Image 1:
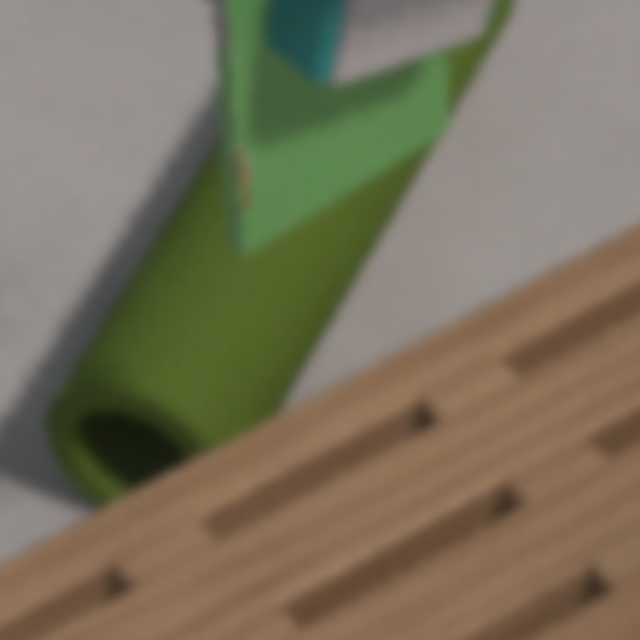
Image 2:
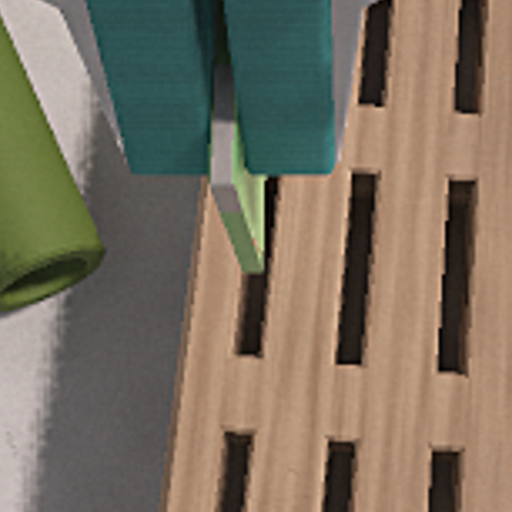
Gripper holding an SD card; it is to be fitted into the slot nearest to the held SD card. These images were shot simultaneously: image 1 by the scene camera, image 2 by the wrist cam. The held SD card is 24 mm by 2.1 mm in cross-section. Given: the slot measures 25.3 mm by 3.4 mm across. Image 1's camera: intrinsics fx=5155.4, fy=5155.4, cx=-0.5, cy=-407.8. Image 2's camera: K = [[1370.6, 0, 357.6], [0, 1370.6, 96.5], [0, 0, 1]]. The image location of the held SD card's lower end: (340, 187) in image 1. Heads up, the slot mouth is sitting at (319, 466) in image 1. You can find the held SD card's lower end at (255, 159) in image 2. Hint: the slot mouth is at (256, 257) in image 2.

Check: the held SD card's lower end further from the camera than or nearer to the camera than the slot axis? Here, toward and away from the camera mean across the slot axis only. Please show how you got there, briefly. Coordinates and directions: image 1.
Image 1: leading end at (340, 187), slot at (319, 466)
Image 2: leading end at (255, 159), slot at (256, 257)
Let g be the gap along the axis, d the offset away from image 1's camera, and s the offset to the right in image 1
s ≈ 2.8 mm
In image 1 it looks 24.2 mm out along the axis: 0.68 g + 0.73 d = 24.2
In image 2 it looks 2.8 mm across the axis (right is positive): -0.55 d + 0.83 s = 2.8
Solving: g = 36.5 mm, d = -0.9 mm
So: Nearer
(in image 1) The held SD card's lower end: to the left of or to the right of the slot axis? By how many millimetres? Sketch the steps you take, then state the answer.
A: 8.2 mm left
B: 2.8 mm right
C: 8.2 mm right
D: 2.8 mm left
Leading end at (340, 187), slot at (319, 466)
Gap along the axis ≈ 36.3 mm
Pushed straight in, it lands at (349, 472)
Its miss has a component of 30.0 px to the right
Scale that way ≈ 10.8 px/mm
Offset = 30.0 / 10.8 = 2.8 mm
So: B
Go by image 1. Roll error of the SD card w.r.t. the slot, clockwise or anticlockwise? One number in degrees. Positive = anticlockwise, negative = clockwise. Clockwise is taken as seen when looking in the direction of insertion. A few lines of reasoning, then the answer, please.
Across its leading end, its midline runs from (235, 252) to (441, 125)
Matched to the slot, that would run from (228, 245) to (449, 131)
So it's rolled about 5° anticlockwise
So: +5
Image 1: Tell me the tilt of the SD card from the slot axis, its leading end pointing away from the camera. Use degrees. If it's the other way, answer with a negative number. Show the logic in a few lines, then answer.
If it were straight, the SD card would be seen about 46° from end-on
It's seen about 46° from end-on
Its top leans 46 - 46 = 0°
So: 0
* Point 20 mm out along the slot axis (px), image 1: (313, 313)
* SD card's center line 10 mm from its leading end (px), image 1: (336, 104)
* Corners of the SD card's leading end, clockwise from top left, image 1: (228, 245), (434, 119), (449, 131), (243, 258)
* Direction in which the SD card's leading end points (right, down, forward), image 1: [0.07, 0.80, 0.60]
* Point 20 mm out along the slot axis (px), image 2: (244, 216)
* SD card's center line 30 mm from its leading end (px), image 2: (228, 53)
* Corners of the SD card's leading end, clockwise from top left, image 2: (248, 52), (268, 52), (263, 272), (242, 272)
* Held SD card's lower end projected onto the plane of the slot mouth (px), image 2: (275, 245)
